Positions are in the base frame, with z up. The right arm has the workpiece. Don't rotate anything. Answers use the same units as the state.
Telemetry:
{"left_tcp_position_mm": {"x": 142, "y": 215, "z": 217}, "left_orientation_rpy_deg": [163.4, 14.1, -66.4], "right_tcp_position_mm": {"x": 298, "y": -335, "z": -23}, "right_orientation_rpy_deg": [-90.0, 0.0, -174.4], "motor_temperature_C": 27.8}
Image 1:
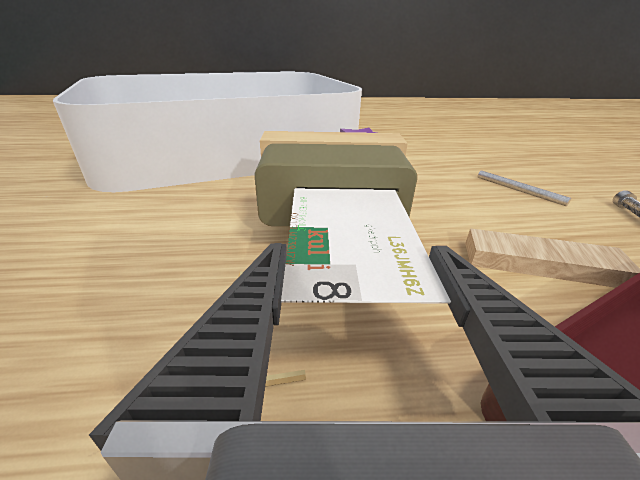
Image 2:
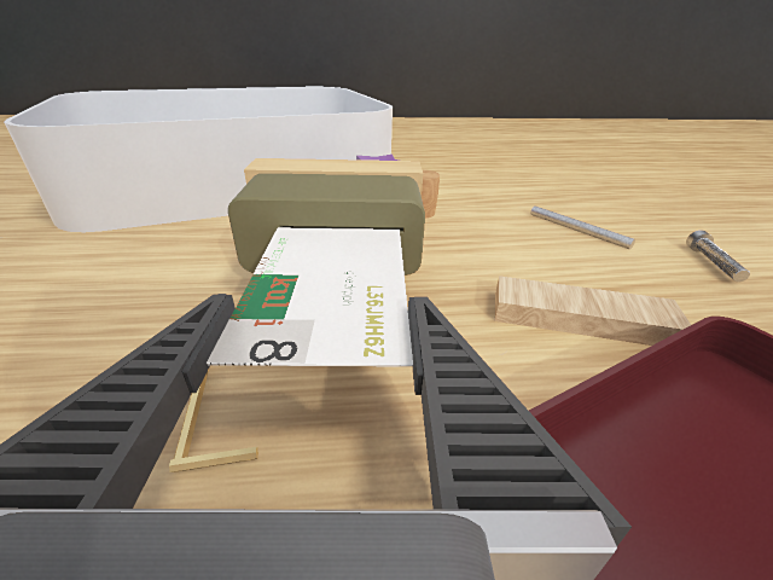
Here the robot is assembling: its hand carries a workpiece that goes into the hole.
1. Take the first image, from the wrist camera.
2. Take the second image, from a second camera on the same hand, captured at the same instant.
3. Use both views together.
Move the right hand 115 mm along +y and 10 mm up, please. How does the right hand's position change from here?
{"x": 0, "y": 115, "z": 10}
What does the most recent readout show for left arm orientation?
[163.4, 14.1, -66.4]
